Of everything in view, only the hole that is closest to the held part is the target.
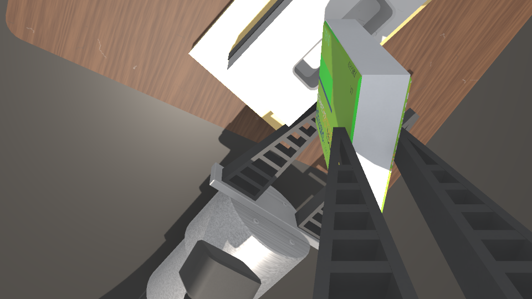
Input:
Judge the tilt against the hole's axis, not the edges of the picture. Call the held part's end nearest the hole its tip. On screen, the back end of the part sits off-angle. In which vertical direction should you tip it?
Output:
Up
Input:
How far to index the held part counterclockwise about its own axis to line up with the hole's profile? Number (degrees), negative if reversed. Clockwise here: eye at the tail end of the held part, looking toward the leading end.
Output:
-44
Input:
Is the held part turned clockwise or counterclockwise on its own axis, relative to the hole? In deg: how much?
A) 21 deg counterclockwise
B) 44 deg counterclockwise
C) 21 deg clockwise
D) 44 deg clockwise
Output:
B
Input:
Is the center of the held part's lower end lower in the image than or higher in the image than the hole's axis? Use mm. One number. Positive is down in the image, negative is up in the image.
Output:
15
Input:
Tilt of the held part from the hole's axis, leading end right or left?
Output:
right
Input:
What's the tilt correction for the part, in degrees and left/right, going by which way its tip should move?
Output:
2° left
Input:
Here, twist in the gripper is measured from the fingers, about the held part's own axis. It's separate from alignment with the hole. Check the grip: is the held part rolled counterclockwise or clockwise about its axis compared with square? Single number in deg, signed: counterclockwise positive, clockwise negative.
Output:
0
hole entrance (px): (342, 42)
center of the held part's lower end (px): (334, 76)
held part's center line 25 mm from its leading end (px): (342, 93)
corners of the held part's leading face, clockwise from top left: (323, 19), (357, 19), (343, 124), (315, 124)
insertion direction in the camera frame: [-0.04, -0.49, 0.87]
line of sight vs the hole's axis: 19 deg
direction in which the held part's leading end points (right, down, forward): [0.00, -0.52, 0.85]
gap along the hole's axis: 15 mm
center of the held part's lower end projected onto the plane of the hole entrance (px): (329, 68)
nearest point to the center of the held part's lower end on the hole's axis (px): (348, 49)
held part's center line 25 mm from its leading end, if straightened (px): (344, 91)
